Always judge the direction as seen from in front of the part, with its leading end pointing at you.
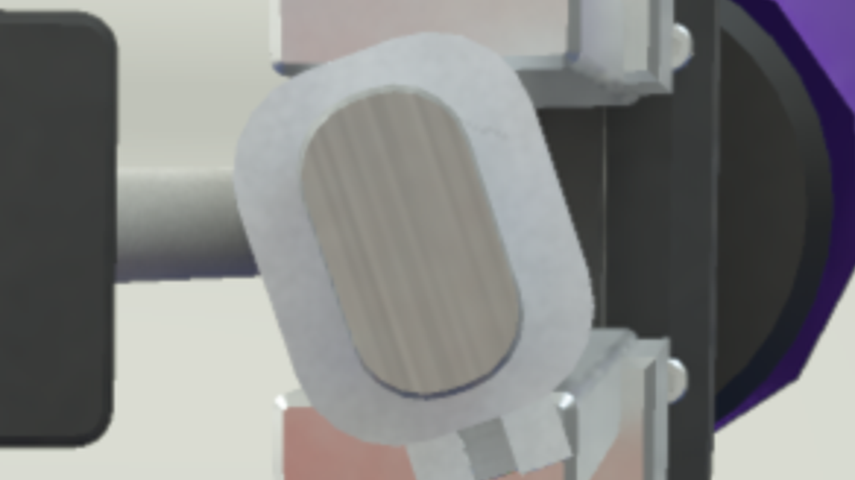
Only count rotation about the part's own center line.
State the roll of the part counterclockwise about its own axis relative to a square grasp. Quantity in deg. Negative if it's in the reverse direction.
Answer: 19

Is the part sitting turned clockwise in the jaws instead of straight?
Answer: No
